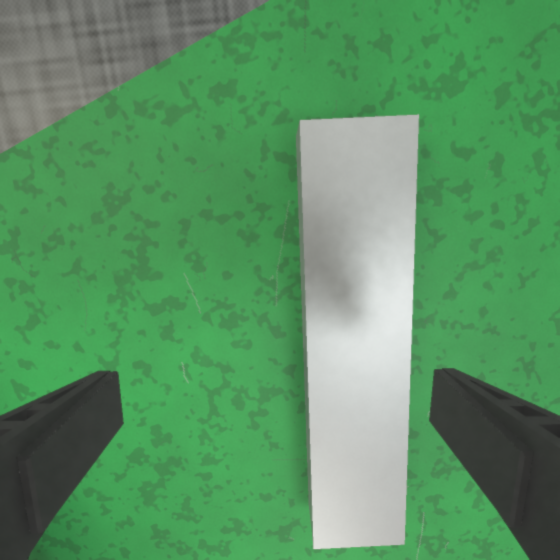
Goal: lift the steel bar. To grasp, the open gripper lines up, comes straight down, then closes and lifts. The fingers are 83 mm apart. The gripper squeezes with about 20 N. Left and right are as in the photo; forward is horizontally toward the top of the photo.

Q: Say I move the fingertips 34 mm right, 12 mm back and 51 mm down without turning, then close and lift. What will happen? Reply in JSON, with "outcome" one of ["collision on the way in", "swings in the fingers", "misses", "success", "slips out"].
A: {"outcome": "success"}

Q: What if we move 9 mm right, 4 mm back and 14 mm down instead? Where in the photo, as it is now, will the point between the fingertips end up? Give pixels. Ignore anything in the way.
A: (305, 385)

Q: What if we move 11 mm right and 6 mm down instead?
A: (314, 384)

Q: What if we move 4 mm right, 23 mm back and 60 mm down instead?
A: (285, 370)

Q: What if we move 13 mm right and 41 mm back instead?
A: (320, 522)

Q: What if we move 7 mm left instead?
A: (251, 396)

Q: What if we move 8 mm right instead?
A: (307, 395)
